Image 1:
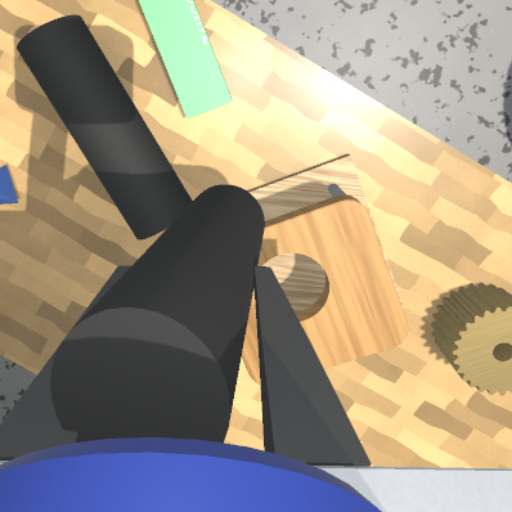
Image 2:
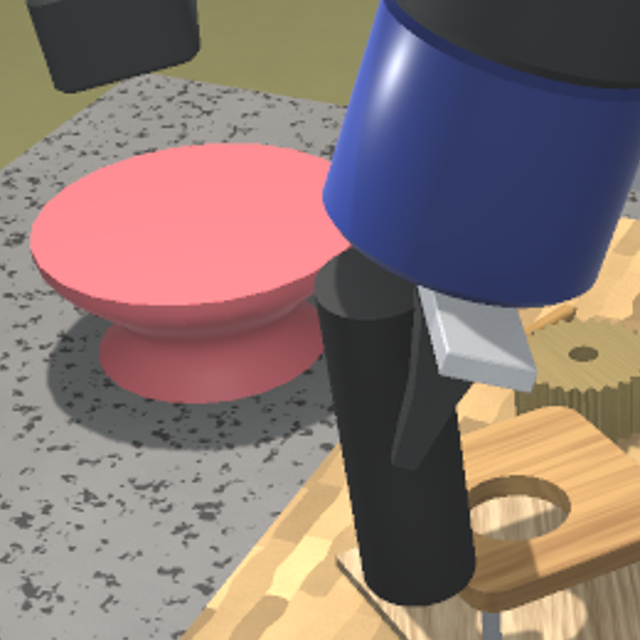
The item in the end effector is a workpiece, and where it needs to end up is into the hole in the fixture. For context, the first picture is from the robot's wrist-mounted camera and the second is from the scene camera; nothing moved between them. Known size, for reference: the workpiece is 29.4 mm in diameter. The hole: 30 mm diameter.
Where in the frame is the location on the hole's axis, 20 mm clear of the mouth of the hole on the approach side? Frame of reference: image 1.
(299, 318)
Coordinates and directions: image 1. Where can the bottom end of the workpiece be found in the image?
(226, 222)
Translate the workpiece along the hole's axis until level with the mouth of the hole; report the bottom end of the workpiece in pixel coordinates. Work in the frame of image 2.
(420, 577)
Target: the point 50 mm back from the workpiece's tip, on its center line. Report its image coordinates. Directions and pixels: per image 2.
(397, 420)
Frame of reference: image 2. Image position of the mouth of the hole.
(514, 507)
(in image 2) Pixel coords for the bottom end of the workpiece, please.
(419, 565)
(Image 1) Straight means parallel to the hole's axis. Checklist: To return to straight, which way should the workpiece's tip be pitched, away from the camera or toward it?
The tip should be pitched 5° toward the camera.
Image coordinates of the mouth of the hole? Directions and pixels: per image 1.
(291, 288)
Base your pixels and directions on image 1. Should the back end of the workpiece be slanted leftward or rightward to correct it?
It should be slanted rightward.
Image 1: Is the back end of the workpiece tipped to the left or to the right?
left
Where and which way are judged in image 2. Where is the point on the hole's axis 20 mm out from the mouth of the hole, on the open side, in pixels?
(512, 445)
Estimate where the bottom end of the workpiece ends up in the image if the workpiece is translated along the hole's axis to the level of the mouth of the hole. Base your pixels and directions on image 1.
(226, 218)
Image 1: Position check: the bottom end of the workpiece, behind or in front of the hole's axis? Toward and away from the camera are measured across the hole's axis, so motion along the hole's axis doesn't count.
In front
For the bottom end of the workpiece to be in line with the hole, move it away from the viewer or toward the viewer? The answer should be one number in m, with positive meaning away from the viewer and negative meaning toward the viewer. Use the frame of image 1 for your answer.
+0.0322
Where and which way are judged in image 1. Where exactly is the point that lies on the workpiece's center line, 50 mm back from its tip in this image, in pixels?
(197, 278)
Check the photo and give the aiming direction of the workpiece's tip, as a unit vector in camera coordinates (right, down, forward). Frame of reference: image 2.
[0.15, 0.76, 0.63]
